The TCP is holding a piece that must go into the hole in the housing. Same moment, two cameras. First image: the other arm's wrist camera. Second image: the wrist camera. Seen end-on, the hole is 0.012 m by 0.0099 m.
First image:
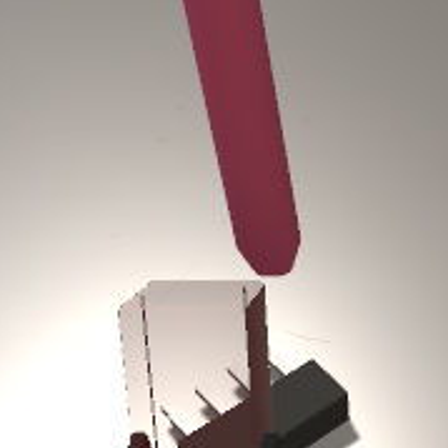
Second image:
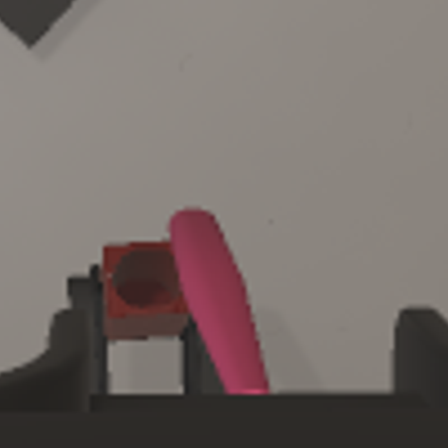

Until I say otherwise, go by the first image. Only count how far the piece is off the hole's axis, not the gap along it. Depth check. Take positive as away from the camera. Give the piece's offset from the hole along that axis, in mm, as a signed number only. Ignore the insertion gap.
+6.2

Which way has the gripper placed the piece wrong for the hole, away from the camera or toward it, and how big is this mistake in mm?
Away from the camera, 6.2 mm.

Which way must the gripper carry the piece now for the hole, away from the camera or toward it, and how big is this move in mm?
Toward the camera, 6.2 mm.

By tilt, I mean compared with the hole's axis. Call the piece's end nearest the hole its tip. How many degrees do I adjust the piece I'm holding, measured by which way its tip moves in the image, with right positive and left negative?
-7°

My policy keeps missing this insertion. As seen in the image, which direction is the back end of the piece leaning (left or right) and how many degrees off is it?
Left, 7 degrees

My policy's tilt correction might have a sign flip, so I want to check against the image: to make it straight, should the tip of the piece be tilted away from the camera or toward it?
The tip should be tilted toward the camera.

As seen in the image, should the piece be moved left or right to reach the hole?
Left

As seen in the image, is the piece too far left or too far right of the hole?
Too far right

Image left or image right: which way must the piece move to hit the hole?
Image left
